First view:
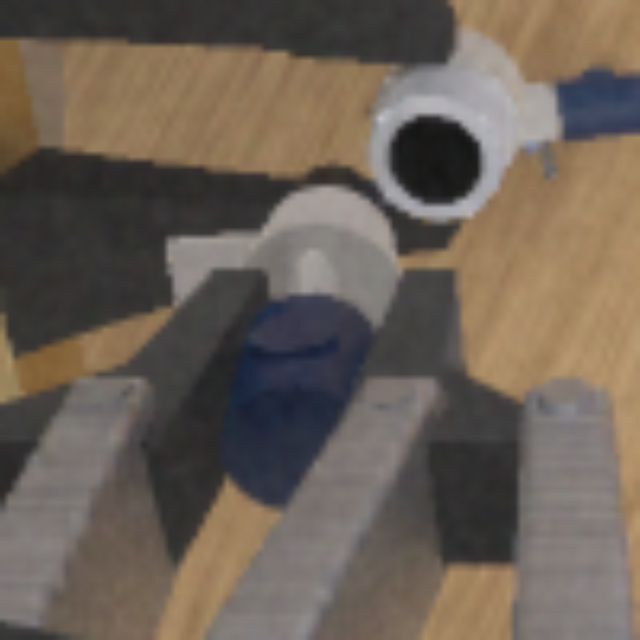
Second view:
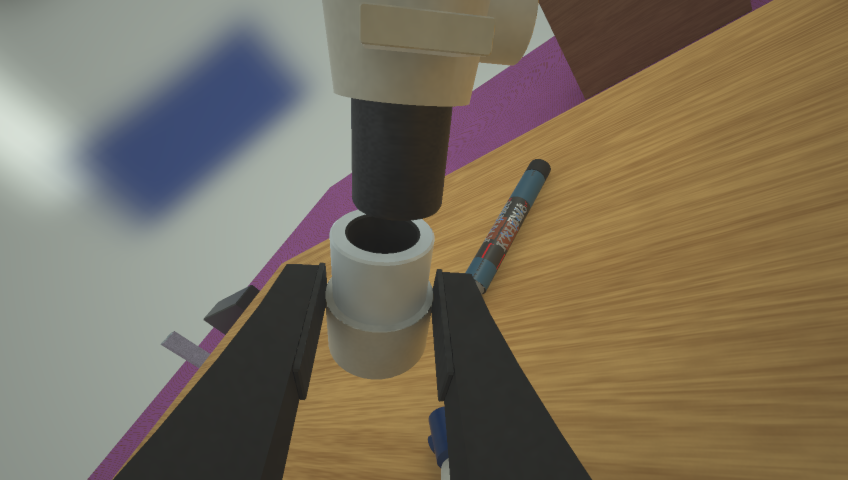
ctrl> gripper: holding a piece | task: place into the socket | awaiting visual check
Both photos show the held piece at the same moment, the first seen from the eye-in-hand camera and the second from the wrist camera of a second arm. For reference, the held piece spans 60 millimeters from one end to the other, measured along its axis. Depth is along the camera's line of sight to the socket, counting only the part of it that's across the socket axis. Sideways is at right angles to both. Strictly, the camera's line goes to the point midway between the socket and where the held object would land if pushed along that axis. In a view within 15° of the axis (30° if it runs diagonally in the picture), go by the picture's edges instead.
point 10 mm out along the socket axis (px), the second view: [385, 179]
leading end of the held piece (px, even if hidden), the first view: [335, 204]
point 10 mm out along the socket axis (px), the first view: [426, 188]
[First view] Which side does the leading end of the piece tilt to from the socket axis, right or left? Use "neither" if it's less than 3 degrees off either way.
left
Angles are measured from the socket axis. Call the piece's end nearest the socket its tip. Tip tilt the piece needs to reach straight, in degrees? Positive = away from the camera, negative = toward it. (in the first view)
-4°
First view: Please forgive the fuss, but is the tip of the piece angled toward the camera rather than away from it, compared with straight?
No
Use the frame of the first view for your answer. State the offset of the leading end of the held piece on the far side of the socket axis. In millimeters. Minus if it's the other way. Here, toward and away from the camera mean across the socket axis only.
6.2
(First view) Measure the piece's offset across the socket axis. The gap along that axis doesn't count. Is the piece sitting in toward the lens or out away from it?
out
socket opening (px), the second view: [383, 231]
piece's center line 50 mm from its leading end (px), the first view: [307, 396]
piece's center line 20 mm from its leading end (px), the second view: [406, 27]
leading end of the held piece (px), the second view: [397, 203]
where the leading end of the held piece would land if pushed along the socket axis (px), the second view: [392, 273]
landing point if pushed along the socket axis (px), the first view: [351, 170]
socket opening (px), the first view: [435, 160]
